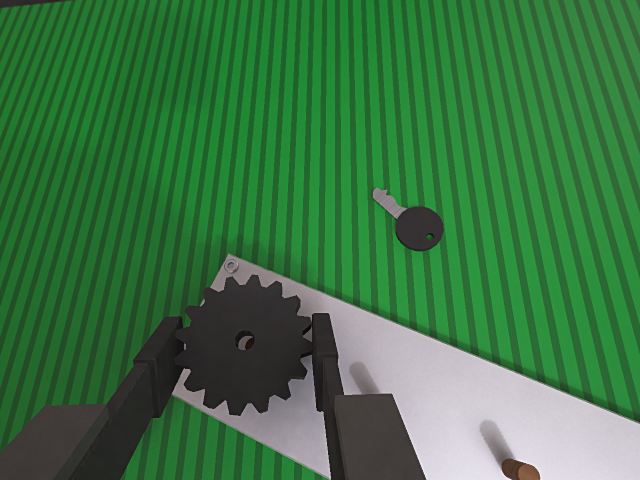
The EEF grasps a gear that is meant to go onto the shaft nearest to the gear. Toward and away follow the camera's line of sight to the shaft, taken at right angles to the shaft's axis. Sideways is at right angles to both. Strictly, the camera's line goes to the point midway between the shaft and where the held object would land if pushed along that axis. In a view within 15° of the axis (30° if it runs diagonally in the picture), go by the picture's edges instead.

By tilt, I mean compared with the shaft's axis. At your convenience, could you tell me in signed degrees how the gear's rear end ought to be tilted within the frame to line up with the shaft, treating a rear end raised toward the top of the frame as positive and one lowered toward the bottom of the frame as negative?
-6°

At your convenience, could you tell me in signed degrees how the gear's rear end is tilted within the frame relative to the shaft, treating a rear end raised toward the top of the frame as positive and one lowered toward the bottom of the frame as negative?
+6°

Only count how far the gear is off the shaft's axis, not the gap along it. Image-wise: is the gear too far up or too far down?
Too far down

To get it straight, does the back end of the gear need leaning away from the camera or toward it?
Away from the camera

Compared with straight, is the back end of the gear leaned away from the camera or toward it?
Toward the camera
